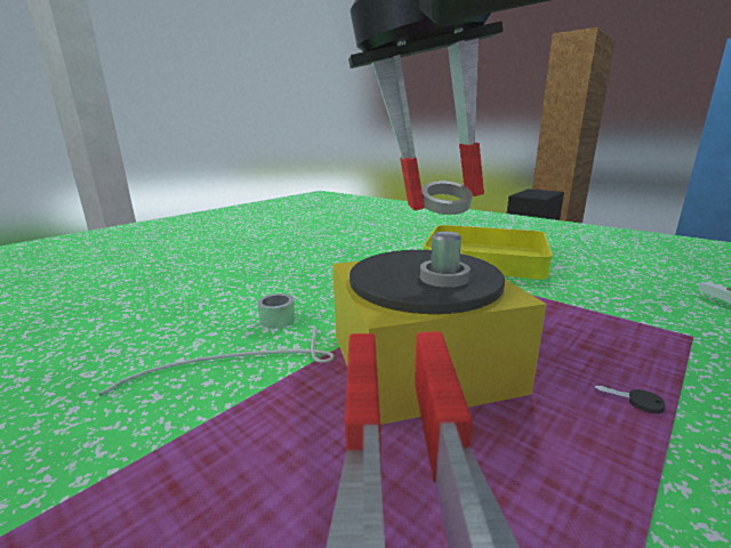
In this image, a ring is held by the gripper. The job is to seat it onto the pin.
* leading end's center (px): (445, 202)
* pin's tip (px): (446, 234)
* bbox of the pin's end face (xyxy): [435, 231, 458, 237]
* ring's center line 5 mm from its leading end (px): (446, 196)
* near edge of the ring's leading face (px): (443, 214)
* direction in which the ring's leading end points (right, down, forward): [-0.02, 0.80, 0.60]
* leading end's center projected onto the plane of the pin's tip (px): (443, 230)
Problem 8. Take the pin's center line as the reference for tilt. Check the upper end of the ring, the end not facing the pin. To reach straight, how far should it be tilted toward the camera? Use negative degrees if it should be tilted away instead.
-16°
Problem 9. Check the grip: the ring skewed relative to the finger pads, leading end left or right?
left
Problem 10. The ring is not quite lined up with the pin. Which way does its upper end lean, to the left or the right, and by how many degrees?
To the right, 5°
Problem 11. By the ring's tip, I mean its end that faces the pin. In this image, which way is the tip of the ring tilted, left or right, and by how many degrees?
Left, 5 degrees
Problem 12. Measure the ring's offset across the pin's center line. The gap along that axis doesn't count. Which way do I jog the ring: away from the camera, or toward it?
toward
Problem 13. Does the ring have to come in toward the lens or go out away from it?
in
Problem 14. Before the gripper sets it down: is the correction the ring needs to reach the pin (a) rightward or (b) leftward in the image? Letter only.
a
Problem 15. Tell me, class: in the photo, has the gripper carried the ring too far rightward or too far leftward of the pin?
It has carried it too far leftward.
